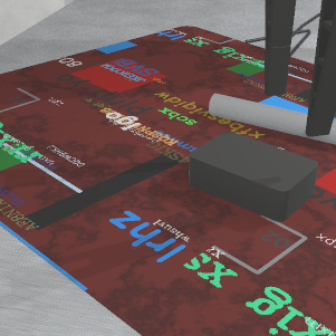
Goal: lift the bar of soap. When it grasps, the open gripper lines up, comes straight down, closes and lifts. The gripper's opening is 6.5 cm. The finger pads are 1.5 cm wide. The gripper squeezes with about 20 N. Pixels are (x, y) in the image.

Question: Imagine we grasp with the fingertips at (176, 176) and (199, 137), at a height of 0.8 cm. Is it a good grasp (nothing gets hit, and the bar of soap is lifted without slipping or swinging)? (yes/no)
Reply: no
